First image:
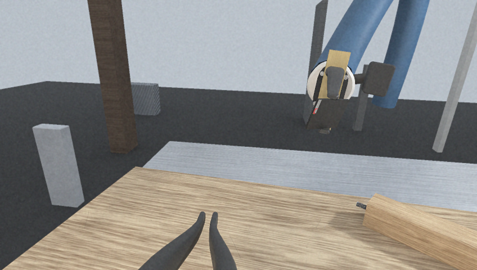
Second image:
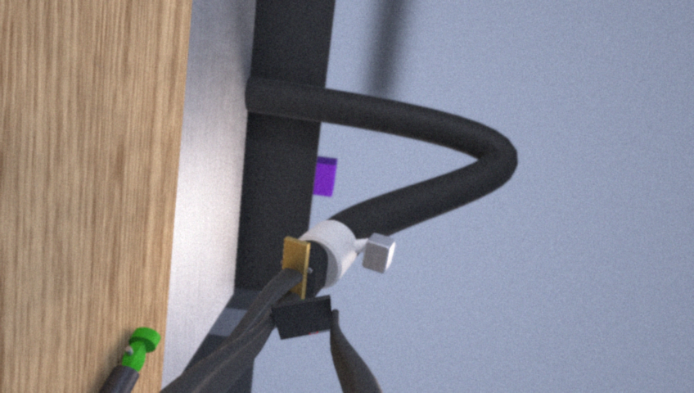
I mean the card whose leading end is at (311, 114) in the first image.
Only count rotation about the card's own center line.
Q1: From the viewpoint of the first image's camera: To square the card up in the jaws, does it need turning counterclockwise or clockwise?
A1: counterclockwise
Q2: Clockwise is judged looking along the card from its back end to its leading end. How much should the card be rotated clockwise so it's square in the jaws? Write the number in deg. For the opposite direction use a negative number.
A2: 11
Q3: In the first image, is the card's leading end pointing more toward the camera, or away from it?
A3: toward
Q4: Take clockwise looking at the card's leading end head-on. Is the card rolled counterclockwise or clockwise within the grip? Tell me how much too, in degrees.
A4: clockwise, 11°
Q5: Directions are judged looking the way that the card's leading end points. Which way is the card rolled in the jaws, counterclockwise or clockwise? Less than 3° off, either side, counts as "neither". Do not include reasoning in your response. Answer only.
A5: counterclockwise
